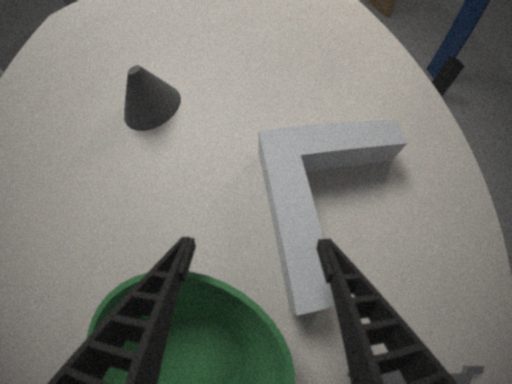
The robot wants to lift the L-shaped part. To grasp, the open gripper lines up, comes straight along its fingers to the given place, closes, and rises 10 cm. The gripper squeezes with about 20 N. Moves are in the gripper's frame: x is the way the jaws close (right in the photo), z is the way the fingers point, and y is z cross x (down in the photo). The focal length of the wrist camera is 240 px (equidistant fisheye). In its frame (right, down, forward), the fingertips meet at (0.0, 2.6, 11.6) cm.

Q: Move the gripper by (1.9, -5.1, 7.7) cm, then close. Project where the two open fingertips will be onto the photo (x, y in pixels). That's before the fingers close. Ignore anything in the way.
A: (240, 112) and (326, 115)

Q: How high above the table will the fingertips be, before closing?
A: 4.4 cm

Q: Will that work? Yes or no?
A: No

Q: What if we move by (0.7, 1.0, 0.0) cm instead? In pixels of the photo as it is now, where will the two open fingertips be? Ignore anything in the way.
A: (210, 257) and (325, 258)

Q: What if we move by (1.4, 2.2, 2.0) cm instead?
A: (228, 250) and (326, 250)

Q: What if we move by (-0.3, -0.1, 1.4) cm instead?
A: (194, 224) and (306, 226)

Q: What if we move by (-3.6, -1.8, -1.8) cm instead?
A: (107, 230) and (242, 237)
